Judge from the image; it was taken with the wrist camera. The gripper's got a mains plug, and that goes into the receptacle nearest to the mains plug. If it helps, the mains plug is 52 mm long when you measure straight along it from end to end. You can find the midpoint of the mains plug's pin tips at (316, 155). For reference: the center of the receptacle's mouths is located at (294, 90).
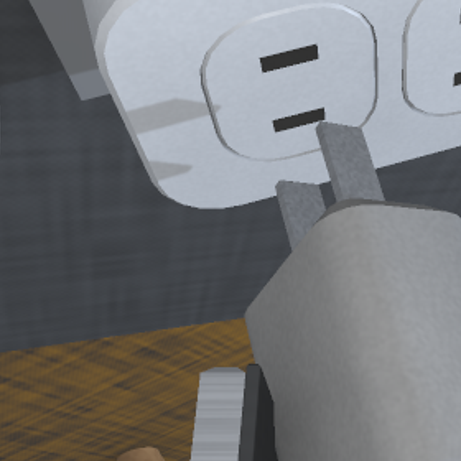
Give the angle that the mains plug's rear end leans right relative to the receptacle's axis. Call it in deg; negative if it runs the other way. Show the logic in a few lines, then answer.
Leading end at (316, 155)
30 mm back along its center line: (374, 353)
If it were straight, that would be at (383, 350)
The difference has a component of 9.5 px left
At about 8.12 px/mm, that's 9.5 / 8.12 = 1.2 mm
Its rear end leans asin(1.2 / 30) = 2° that way, so its leading end points right
So: -2
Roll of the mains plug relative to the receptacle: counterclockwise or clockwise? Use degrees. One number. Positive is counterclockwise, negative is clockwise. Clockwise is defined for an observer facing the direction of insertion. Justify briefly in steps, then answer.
Across its leading end, its midline runs from (295, 153) to (336, 158)
Matched to the receptacle, that would run from (293, 161) to (338, 150)
So it's rolled about 32° clockwise
So: -32
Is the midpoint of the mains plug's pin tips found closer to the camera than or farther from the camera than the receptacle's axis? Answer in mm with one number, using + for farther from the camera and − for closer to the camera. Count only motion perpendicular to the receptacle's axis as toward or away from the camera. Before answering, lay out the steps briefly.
Leading end at (316, 155), receptacle at (294, 90)
Gap along the axis ≈ 8.9 mm
Pushed straight in, it lands at (298, 105)
Its miss has a component of 14.9 px farther from the camera
Scale that way ≈ 4.74 px/mm
Offset = 14.9 / 4.74 = 3.1 mm
So: 3.1
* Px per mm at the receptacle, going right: 7.3
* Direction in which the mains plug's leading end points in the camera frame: [-0.27, -0.89, 0.37]
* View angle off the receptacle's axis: 51°
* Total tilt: 2°
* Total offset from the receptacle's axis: 3.1 mm
